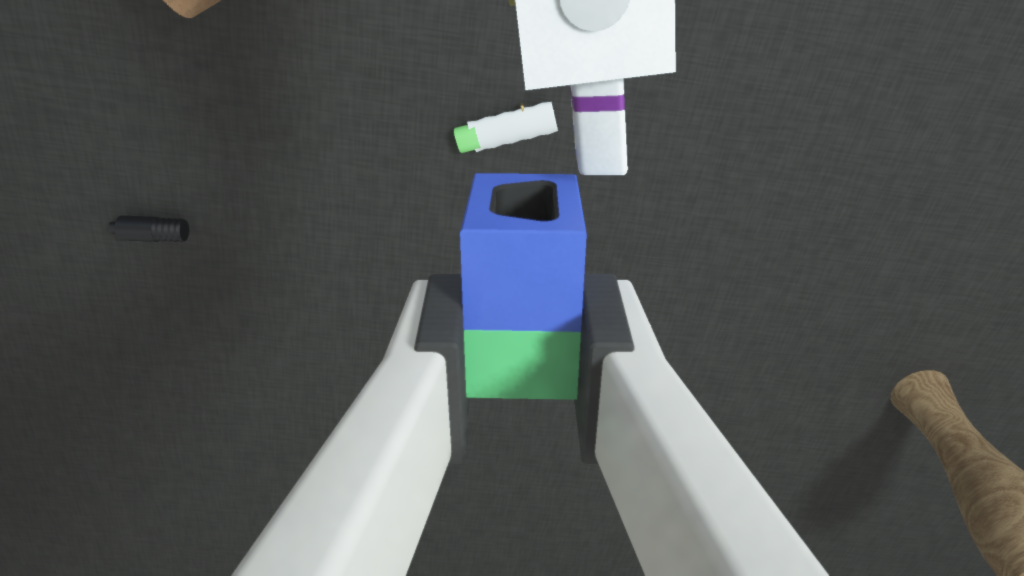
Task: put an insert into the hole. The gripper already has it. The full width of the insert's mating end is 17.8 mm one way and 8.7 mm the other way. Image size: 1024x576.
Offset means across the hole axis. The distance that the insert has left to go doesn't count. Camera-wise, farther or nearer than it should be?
Farther

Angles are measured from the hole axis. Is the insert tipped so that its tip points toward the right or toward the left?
Its tip points toward the right.

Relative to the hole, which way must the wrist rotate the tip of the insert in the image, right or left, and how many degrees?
Left, 7 degrees

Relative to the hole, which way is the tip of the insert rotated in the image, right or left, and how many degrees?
Right, 7 degrees

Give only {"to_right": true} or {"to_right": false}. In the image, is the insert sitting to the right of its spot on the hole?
{"to_right": true}

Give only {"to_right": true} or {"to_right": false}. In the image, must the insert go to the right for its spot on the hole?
{"to_right": false}
